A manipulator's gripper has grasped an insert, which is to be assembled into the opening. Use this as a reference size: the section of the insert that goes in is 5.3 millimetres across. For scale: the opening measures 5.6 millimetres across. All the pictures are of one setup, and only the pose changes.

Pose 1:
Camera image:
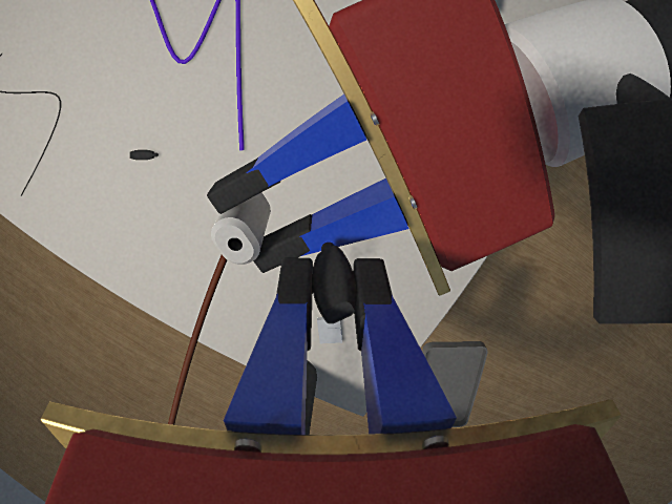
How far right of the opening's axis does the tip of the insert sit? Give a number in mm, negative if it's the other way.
34.2

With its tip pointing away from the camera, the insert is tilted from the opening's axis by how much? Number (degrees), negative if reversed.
5

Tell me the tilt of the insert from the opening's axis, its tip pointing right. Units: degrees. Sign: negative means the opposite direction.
-2

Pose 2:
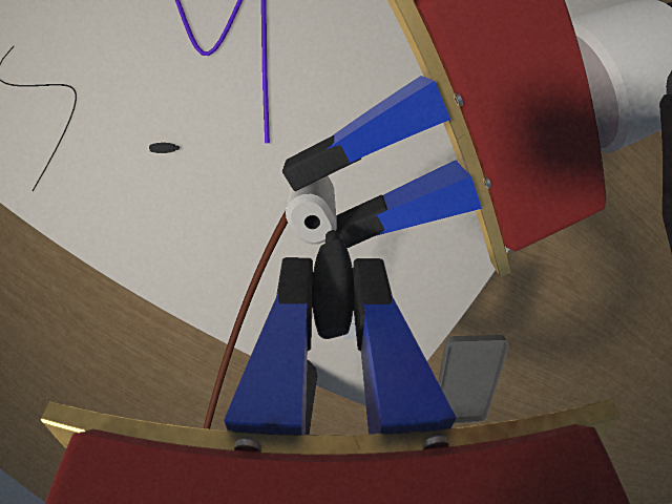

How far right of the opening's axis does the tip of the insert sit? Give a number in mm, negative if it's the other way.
7.4

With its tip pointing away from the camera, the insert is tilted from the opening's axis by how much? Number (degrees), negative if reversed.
-15

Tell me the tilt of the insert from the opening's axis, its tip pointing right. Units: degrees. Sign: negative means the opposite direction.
1

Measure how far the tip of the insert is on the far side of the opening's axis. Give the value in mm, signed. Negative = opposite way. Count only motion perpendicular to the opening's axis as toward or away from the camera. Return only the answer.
3.4

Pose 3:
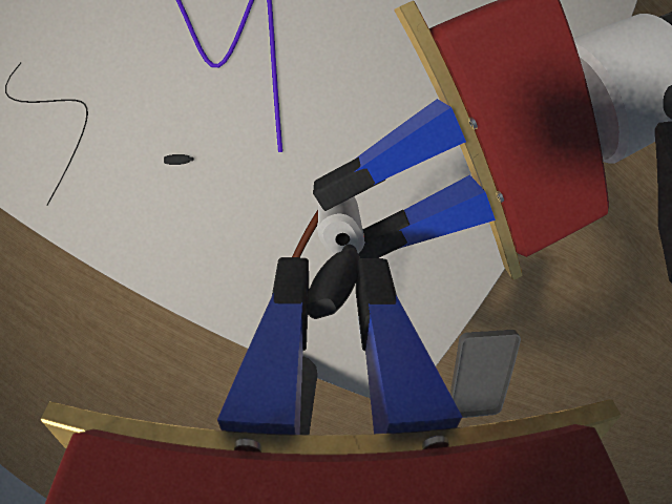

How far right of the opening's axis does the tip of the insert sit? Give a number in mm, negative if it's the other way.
2.4

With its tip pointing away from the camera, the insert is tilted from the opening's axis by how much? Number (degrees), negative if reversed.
9

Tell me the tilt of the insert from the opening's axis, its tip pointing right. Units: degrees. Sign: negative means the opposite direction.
14

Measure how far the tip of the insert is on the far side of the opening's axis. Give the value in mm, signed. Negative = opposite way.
-1.0

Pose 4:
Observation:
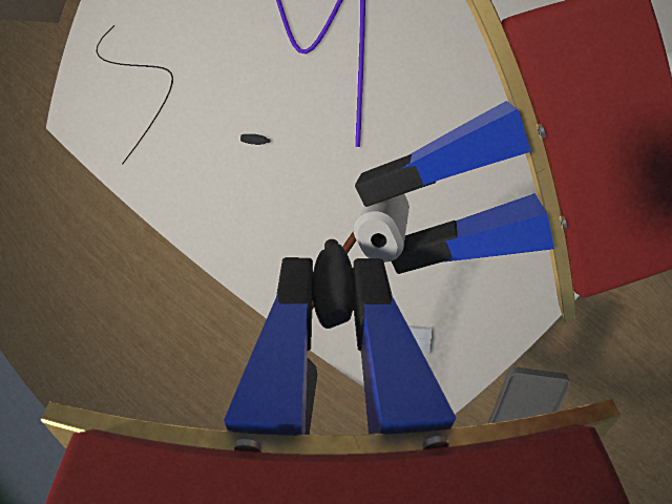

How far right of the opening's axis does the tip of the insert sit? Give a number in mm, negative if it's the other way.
-15.3

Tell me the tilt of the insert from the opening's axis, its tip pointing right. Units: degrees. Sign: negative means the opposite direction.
-15

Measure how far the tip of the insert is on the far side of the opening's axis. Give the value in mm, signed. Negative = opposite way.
8.3

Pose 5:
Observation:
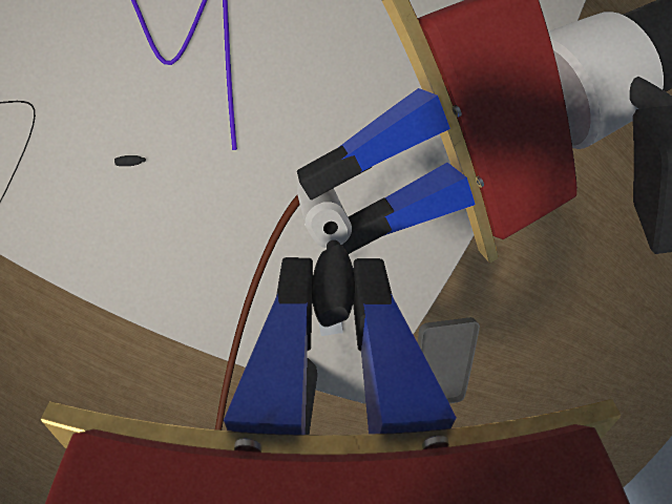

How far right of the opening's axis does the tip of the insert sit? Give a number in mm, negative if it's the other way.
-1.2

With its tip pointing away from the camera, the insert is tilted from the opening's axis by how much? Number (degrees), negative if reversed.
5

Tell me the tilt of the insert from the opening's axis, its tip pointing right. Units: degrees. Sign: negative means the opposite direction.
10

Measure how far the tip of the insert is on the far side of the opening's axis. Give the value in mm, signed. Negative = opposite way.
1.5

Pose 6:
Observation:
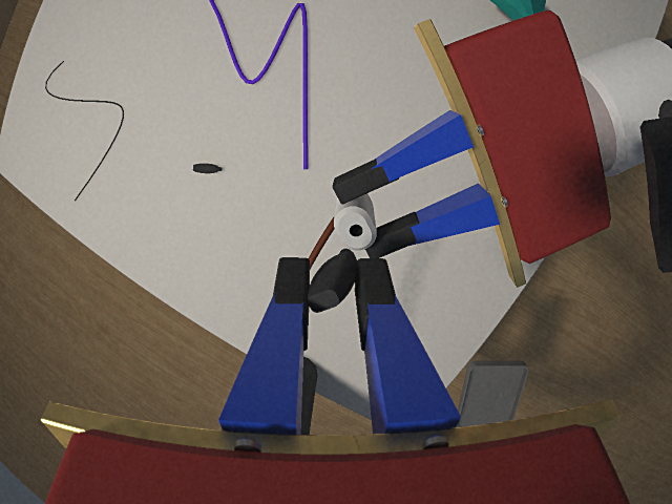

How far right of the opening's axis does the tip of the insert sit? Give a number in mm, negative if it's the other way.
-3.5

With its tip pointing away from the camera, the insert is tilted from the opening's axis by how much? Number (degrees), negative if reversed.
8

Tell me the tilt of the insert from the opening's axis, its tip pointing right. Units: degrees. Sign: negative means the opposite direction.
8

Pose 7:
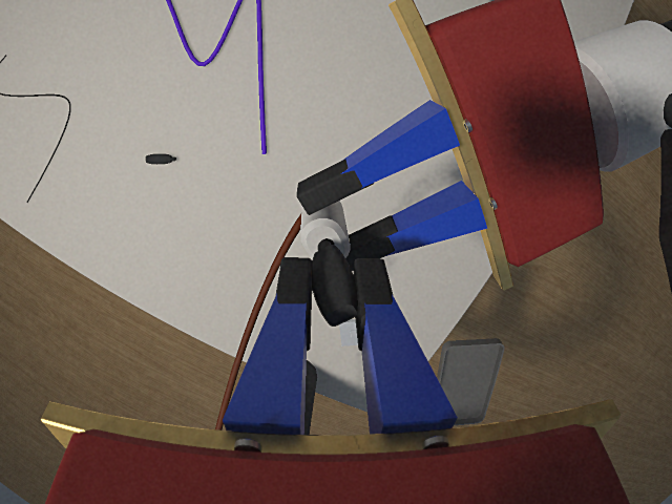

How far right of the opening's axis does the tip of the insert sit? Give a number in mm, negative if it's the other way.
-0.9

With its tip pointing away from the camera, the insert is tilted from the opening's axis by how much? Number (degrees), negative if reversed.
1

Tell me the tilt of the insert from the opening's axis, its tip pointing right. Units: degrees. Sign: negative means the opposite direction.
-5

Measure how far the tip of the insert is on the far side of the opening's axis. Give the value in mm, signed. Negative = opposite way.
-0.7

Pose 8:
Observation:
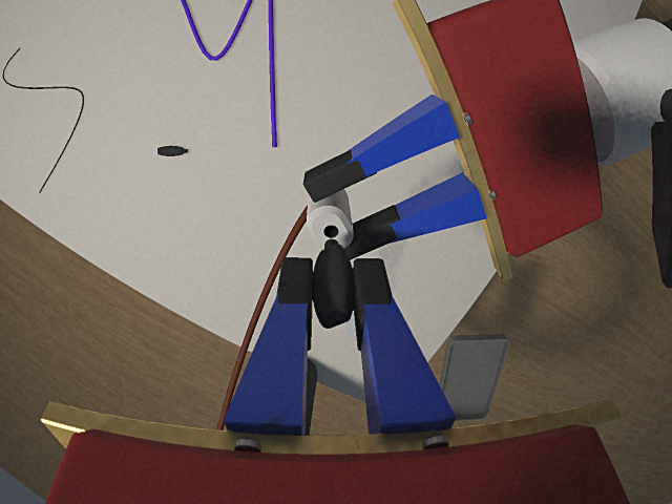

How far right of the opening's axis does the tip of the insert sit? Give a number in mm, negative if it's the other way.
0.0

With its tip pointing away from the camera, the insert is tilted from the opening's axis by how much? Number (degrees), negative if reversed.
0

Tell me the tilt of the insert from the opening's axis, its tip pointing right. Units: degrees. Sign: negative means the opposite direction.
0

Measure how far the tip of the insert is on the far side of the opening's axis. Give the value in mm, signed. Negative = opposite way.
0.0
